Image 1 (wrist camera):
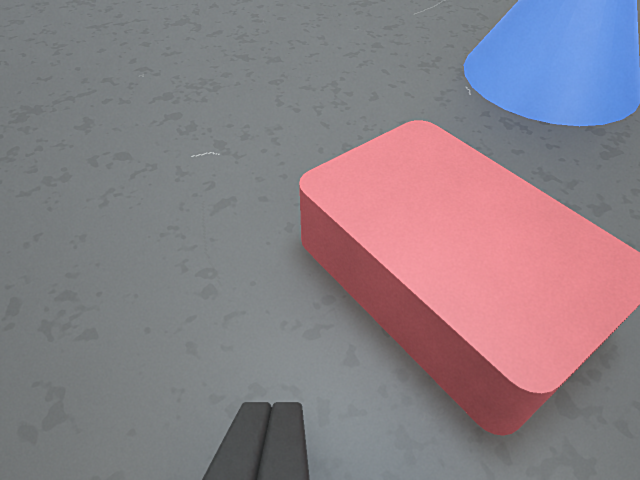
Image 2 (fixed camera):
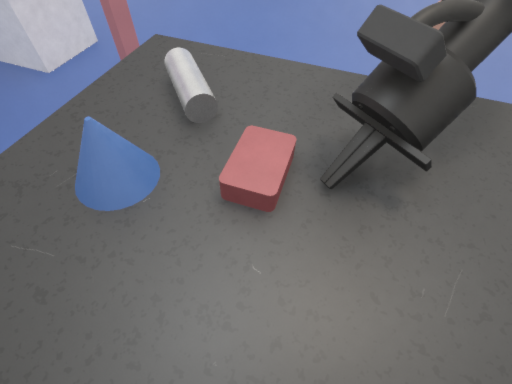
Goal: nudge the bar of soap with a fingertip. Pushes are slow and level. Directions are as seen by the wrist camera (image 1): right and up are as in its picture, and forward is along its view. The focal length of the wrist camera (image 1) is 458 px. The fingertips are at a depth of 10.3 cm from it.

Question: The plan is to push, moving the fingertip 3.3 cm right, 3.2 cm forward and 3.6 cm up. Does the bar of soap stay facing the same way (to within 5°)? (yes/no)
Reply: no

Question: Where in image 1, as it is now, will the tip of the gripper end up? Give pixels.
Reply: (395, 251)

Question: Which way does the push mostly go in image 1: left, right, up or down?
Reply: up

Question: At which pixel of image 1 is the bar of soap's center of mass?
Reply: (453, 251)

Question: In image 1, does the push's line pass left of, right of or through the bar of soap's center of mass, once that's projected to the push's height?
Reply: Left of it

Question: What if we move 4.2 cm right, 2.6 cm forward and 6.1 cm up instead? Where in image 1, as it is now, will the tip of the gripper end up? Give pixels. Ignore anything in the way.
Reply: (431, 164)

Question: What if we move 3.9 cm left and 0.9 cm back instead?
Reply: (77, 431)
